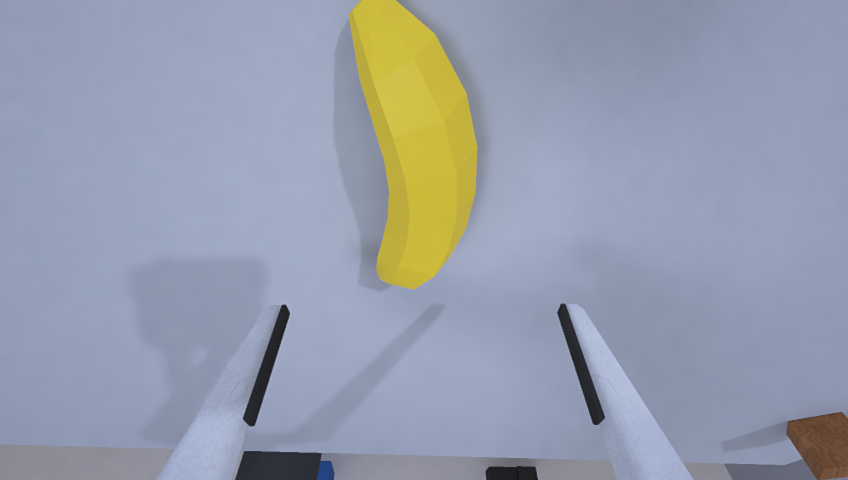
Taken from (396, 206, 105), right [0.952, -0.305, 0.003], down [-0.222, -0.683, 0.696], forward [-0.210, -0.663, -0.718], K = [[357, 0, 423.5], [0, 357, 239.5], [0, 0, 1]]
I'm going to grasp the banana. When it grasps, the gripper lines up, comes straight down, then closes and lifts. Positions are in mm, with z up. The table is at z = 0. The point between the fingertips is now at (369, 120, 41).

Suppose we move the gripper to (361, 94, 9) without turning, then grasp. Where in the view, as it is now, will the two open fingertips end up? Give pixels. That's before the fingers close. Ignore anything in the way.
(326, 282) and (521, 281)

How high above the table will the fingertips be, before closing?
9 mm

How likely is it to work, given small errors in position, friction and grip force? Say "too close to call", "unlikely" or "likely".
unlikely

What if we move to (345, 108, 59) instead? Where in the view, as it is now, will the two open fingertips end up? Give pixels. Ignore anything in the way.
(226, 392) and (497, 391)

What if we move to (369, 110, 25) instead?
(315, 285) and (547, 284)
